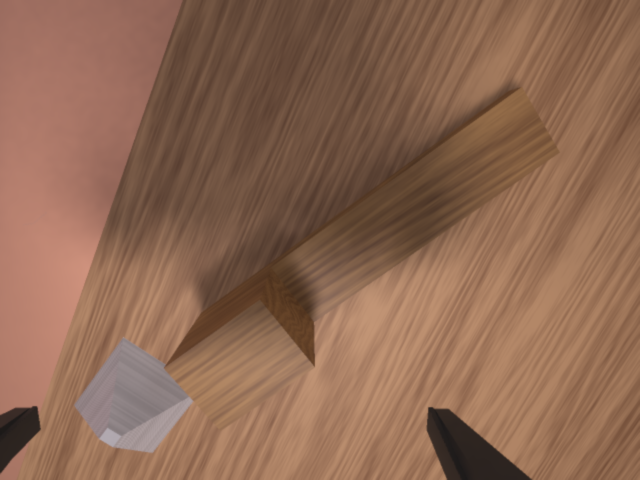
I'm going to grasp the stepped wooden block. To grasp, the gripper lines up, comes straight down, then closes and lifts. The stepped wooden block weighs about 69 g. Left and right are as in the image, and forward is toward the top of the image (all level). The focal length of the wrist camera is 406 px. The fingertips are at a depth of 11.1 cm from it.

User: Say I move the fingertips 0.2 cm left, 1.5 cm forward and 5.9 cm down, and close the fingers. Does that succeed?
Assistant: No.

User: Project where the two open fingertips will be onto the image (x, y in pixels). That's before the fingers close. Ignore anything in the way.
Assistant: (124, 290) and (384, 292)

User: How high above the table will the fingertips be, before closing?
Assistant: 2.5 cm

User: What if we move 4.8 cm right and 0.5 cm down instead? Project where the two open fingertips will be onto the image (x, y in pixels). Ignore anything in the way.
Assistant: (223, 402) and (585, 403)

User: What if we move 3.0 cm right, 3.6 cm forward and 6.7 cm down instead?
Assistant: (206, 236) and (459, 239)
